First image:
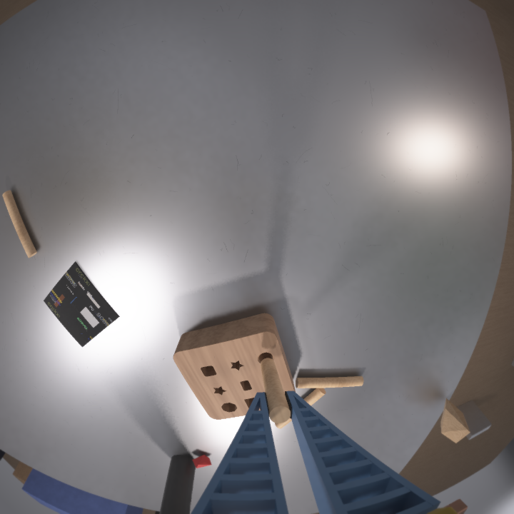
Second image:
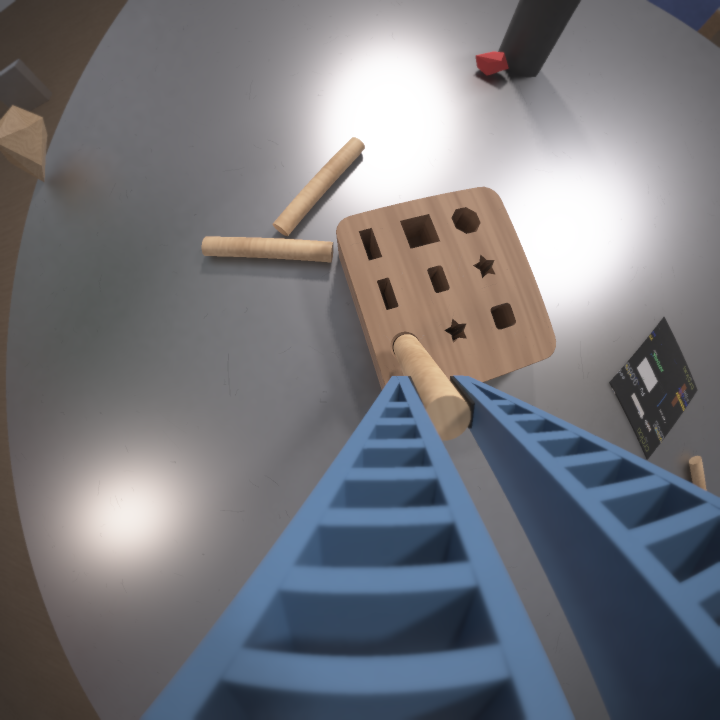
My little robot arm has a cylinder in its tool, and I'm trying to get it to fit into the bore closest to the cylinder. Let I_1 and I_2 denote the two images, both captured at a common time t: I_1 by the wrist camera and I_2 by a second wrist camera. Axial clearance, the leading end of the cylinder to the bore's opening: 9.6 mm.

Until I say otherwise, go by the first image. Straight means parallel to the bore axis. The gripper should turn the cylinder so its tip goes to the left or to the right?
So the tip goes to the right.
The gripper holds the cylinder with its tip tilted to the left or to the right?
The tip is tilted to the left.
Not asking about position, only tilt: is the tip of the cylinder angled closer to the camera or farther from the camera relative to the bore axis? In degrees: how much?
Farther, 18.7°
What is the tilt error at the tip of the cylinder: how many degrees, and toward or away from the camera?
18.7° away from the camera
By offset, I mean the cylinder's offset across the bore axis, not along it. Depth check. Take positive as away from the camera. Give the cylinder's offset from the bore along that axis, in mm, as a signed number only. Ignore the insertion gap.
-1
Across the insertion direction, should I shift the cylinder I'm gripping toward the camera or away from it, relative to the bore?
I should shift it away from the camera.
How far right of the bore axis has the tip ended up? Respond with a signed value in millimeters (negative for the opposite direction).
1
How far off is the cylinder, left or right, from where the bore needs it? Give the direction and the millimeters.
1 mm right
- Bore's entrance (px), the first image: [265, 358]
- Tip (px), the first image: [267, 364]
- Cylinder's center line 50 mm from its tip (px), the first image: [274, 391]
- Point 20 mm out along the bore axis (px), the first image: [267, 373]
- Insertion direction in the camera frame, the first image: [-0.03, -0.29, 0.96]
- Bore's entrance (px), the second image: [405, 346]
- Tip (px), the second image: [406, 347]
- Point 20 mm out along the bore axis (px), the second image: [411, 341]
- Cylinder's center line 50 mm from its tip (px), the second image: [426, 381]
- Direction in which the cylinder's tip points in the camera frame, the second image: [0.00, -0.25, 0.97]
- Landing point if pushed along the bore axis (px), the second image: [403, 349]
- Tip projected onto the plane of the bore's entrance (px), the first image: [266, 357]
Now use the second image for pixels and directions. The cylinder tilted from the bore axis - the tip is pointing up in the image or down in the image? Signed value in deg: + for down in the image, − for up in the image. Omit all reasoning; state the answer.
-18.9
